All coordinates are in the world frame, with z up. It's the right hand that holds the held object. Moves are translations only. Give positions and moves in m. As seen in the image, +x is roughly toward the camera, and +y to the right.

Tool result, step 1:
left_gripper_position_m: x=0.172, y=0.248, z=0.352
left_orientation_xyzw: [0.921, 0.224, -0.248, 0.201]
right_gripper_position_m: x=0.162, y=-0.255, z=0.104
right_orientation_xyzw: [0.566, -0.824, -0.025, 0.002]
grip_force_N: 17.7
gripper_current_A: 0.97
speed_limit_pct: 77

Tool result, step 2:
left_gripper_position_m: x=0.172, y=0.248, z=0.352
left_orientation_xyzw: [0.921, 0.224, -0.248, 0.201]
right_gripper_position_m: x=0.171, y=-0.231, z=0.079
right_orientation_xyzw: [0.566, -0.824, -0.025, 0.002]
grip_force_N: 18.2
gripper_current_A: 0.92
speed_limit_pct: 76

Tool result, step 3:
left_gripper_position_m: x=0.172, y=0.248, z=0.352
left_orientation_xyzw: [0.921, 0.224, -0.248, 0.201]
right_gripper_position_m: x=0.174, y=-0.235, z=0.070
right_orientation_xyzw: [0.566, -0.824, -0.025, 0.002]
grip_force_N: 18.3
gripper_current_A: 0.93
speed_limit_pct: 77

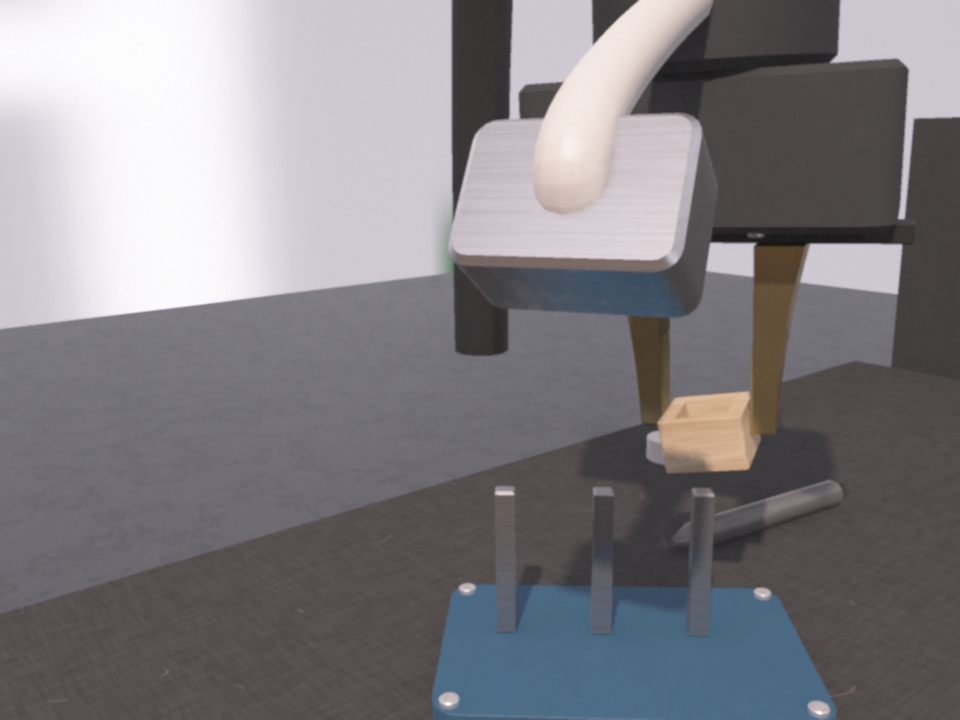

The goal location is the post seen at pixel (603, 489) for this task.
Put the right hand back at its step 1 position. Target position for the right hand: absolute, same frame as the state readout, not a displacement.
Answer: x=0.162, y=-0.255, z=0.104
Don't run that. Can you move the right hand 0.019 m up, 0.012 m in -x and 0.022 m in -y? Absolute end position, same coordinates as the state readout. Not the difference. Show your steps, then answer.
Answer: Now at x=0.174, y=-0.235, z=0.070
Move by x=-0.012, y=-0.022, z=0.019
x: 0.174 - 0.012 = 0.162
y: -0.235 - 0.022 = -0.257
z: 0.070 + 0.019 = 0.089
Answer: x=0.162, y=-0.257, z=0.089
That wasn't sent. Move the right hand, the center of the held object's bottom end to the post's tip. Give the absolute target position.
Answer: x=0.191, y=-0.273, z=0.065
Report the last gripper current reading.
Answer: 0.93 A
